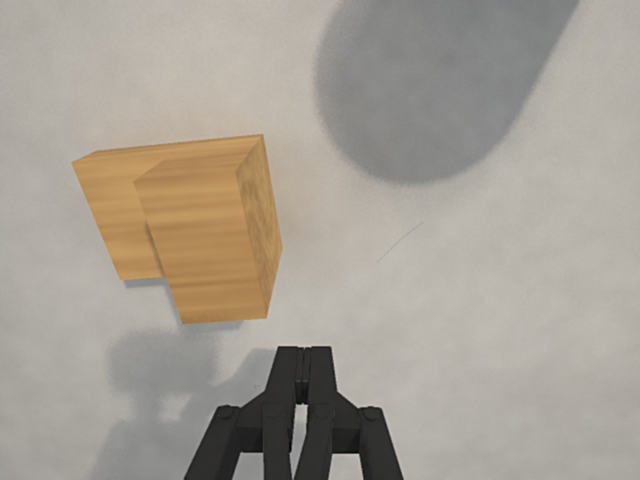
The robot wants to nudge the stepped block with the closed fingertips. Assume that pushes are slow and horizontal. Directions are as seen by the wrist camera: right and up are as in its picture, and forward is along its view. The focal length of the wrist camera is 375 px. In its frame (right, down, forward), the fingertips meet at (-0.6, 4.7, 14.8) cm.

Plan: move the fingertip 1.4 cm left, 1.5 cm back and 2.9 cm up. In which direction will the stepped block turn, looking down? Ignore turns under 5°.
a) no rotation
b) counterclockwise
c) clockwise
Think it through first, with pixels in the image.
The push goes from (305, 358) to (262, 288).
In the image, it goes mostly up.
The center of mass is at (201, 219). Projected to the push's height, it's at (179, 249).
The push's line passes right of the center of mass.
Pushing up, right of the center of mass, turns it counterclockwise.
Answer: b

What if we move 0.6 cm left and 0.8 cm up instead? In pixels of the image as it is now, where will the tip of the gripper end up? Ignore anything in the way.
(289, 339)
